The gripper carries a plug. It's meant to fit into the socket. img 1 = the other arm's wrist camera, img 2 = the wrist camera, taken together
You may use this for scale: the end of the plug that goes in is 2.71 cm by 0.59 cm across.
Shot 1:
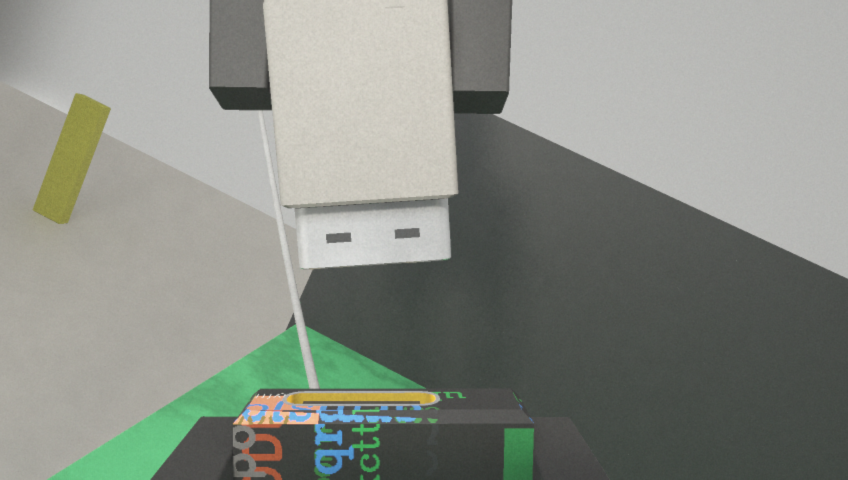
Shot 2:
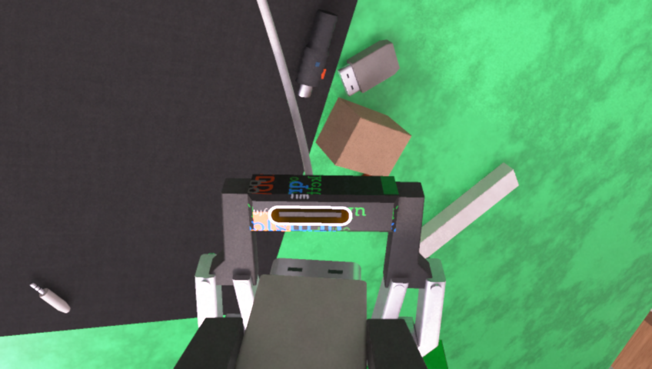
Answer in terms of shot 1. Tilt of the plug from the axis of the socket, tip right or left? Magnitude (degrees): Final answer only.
Right, 4°

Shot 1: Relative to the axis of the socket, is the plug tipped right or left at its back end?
Left

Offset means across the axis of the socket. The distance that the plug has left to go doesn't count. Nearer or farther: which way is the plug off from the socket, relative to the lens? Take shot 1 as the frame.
Nearer

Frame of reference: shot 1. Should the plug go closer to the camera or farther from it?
Farther

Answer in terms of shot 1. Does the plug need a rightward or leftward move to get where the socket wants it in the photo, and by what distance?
Leftward, 2.5 mm

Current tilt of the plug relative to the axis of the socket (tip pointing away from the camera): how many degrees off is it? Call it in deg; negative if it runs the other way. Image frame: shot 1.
+1

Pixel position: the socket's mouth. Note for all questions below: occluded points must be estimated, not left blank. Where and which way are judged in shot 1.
(361, 398)

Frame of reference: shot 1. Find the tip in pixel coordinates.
(375, 262)

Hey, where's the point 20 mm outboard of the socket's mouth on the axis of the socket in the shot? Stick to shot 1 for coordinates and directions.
(361, 291)

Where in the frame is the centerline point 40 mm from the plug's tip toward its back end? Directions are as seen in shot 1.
(359, 33)

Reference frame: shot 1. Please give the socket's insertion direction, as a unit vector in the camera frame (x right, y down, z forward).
[-0.01, 1.00, 0.10]

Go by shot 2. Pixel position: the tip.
(316, 266)

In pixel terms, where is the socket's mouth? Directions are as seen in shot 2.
(310, 215)

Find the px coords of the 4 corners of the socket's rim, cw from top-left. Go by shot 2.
(270, 207), (349, 208), (348, 223), (271, 222)

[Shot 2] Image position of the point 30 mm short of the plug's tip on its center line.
(306, 343)

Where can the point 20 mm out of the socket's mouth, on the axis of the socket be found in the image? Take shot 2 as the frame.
(308, 250)

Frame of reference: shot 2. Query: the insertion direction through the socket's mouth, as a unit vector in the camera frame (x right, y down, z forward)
[0.00, -0.49, 0.87]

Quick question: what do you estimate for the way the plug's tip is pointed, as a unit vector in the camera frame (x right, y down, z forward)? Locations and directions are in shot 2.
[0.07, -0.51, 0.86]

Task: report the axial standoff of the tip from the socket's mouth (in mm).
25.6 mm

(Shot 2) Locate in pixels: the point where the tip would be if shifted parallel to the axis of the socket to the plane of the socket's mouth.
(317, 220)

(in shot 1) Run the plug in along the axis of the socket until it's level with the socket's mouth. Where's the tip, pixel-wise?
(375, 401)

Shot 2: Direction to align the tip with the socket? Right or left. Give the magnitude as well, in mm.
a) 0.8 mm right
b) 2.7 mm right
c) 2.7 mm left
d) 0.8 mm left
c
